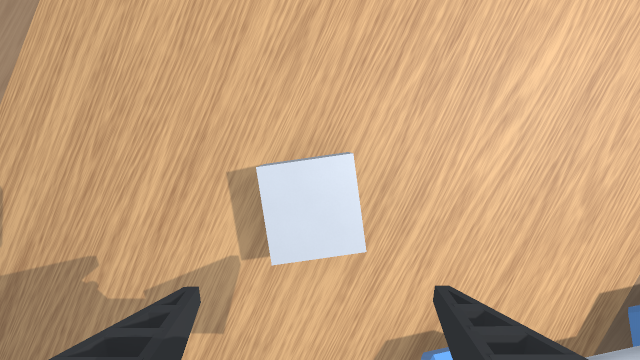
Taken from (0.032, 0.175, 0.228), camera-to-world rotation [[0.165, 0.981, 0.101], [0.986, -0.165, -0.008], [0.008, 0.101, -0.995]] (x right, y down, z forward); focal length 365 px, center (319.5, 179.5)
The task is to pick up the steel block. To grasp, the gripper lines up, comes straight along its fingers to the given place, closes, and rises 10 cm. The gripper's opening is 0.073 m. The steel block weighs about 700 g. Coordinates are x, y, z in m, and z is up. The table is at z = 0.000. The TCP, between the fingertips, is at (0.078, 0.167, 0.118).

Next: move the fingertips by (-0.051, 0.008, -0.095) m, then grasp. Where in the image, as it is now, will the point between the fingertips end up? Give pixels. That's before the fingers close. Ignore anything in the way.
(316, 133)

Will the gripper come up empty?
Yes.
